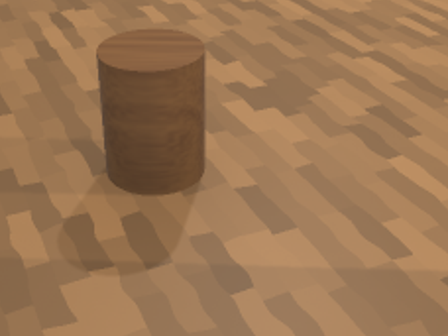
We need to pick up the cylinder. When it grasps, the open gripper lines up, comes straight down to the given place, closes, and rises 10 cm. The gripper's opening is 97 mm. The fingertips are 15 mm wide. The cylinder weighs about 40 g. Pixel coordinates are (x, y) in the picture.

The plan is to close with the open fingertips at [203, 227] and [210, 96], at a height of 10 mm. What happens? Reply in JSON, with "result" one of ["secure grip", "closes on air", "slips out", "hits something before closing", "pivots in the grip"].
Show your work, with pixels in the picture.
Way in: clear.
The fingers overlap it by 42 mm from their tips.
They meet a corner or a slope.
That's too steep for friction to hold.
Answer: {"result": "slips out"}
